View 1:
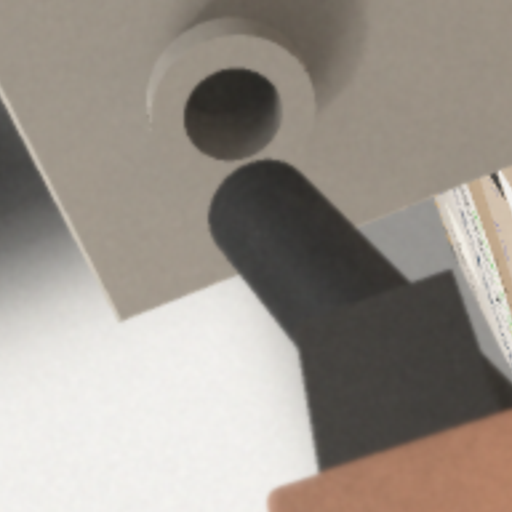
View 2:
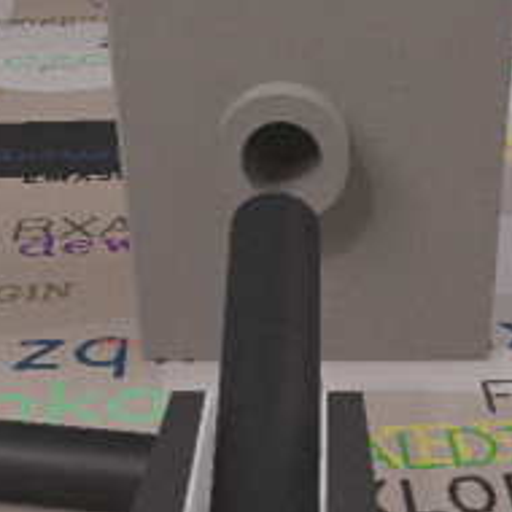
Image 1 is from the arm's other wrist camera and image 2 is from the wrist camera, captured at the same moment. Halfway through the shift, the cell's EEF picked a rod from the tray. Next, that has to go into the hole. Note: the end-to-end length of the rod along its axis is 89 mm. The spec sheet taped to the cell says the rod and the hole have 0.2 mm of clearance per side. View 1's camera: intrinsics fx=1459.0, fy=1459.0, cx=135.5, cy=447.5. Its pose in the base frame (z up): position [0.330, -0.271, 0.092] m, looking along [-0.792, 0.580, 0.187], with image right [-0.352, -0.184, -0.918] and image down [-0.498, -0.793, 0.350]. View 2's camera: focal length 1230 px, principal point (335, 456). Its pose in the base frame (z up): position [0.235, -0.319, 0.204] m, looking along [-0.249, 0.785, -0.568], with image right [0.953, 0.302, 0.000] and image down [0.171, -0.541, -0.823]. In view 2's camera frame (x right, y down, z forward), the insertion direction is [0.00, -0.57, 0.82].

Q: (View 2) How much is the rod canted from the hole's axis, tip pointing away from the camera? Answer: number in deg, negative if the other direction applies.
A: -12

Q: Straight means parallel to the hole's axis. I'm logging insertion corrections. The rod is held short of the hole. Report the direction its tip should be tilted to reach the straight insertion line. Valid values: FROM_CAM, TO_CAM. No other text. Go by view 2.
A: FROM_CAM

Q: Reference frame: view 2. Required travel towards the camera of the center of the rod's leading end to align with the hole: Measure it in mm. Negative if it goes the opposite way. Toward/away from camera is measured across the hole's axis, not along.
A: 0.0
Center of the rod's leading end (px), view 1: (260, 211)
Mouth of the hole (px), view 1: (233, 115)
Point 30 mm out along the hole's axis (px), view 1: (255, 192)
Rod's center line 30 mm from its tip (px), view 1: (329, 289)
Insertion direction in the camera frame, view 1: [-0.07, -0.60, 0.79]
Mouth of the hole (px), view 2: (281, 160)
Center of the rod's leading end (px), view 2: (275, 229)
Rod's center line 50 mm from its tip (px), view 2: (269, 408)
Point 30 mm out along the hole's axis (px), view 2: (276, 216)
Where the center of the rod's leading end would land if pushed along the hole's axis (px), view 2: (281, 160)
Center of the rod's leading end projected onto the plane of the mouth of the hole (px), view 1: (233, 115)

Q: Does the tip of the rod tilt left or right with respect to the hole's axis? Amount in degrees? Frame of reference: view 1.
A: Left, 12°

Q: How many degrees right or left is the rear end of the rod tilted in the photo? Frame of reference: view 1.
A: 12° right.
